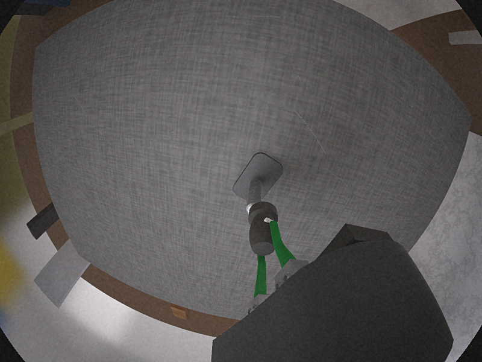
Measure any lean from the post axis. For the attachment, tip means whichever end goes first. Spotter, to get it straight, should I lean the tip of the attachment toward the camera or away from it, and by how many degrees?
Away from the camera, 3°
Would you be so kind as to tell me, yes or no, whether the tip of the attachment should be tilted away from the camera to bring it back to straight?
Yes
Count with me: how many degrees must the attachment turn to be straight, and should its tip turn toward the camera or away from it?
3 degrees, away from the camera.
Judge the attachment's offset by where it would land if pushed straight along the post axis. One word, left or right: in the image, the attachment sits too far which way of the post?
right
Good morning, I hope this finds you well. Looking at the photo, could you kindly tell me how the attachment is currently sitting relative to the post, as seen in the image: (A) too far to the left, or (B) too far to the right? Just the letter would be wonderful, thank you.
B
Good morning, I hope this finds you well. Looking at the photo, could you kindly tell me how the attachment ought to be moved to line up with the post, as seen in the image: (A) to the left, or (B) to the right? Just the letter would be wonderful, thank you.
A
